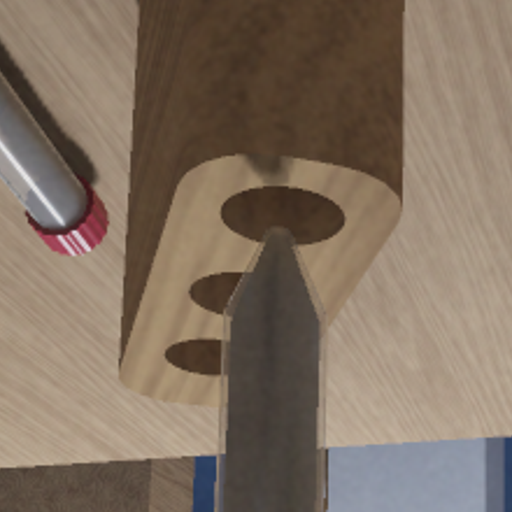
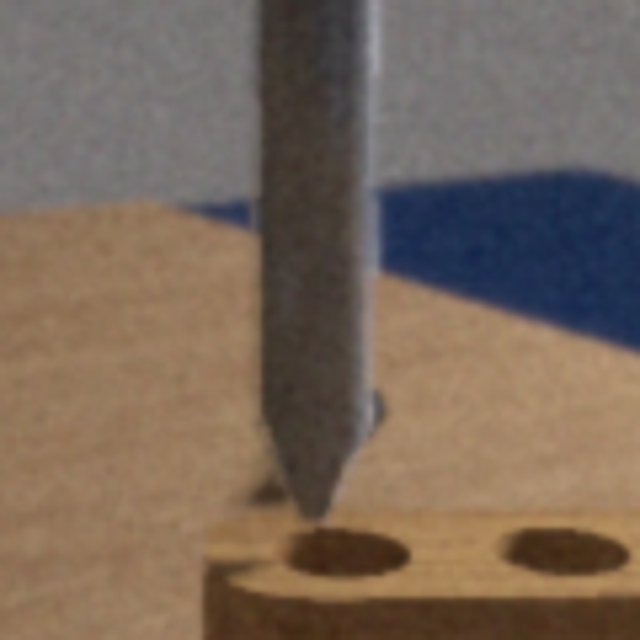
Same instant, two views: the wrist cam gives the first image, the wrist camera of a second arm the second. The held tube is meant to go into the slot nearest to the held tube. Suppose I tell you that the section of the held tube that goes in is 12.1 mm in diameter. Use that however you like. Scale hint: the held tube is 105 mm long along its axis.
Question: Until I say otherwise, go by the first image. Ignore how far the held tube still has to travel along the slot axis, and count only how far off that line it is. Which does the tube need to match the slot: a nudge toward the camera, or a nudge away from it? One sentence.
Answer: It needs a nudge away from the camera.
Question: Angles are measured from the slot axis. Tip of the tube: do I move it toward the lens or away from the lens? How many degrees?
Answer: Toward the lens, 2°
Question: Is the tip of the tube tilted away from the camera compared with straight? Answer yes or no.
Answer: yes
